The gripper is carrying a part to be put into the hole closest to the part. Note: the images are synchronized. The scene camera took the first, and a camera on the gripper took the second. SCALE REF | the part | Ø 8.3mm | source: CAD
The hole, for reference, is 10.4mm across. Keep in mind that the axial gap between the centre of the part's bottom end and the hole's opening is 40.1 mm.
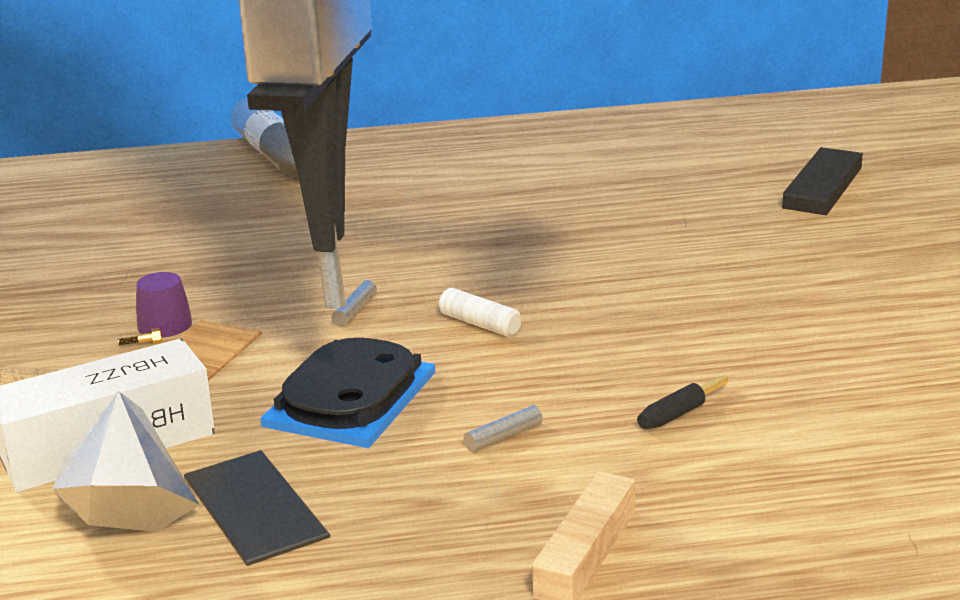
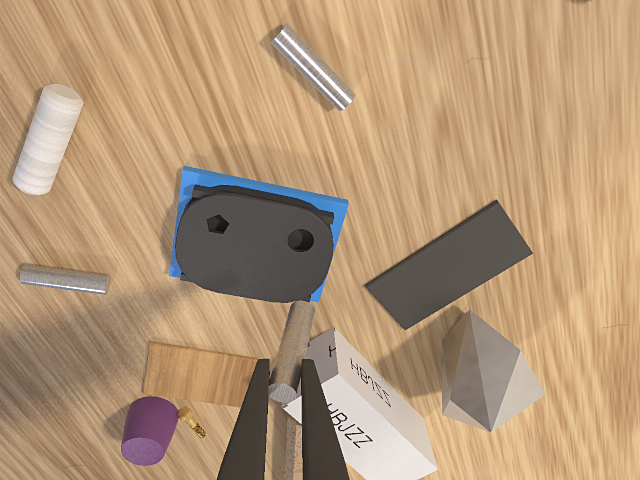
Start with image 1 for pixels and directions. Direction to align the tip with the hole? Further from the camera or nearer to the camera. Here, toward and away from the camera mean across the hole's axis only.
nearer

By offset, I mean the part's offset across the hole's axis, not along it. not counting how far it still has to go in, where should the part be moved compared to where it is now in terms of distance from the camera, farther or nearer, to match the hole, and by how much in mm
nearer, 0.7 mm

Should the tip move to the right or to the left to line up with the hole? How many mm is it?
2.7 mm right

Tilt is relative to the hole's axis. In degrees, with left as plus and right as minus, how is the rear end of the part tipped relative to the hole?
+3°

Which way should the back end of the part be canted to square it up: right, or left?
It should be canted right.

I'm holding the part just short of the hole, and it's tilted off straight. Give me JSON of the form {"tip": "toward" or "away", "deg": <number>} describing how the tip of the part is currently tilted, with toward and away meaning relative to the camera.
{"tip": "toward", "deg": 12}
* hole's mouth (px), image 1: [350, 394]
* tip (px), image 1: [335, 306]
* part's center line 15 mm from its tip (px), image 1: [330, 269]
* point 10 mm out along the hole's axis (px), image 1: [348, 373]
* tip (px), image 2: [302, 310]
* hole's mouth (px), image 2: [300, 240]
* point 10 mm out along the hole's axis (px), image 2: [301, 254]
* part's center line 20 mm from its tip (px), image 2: [290, 357]
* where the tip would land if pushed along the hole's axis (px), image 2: [301, 246]
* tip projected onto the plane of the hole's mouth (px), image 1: [343, 394]
